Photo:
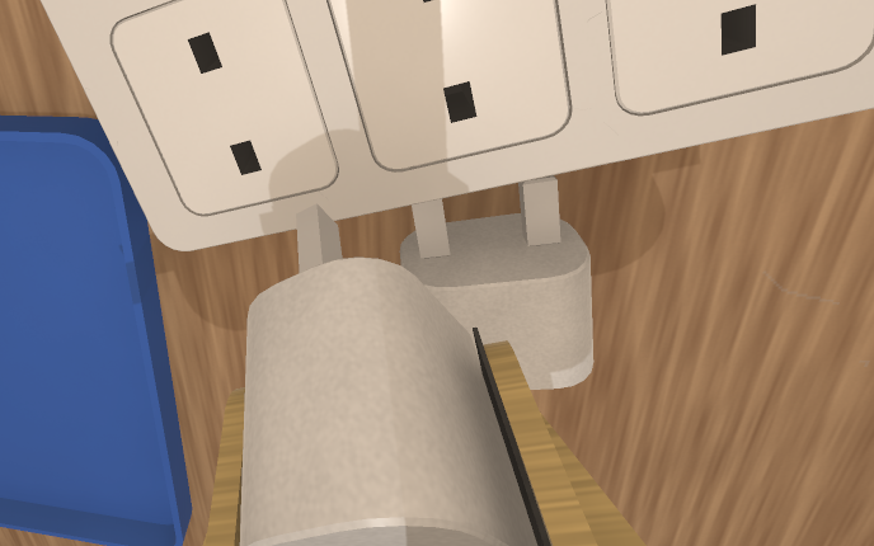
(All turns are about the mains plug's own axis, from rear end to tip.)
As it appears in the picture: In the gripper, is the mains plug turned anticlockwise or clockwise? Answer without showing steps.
Anticlockwise

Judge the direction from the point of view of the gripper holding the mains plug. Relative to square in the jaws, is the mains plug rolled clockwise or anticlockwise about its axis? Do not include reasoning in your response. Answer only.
Anticlockwise

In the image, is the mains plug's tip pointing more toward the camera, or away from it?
Away
